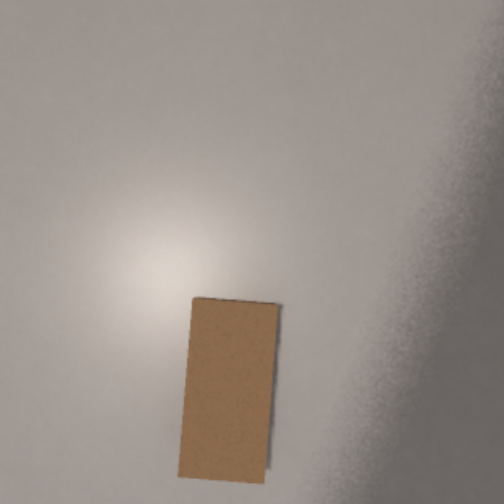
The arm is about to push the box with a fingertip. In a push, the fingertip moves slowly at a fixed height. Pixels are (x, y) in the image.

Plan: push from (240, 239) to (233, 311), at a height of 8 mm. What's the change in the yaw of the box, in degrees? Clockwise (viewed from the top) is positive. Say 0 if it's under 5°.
0
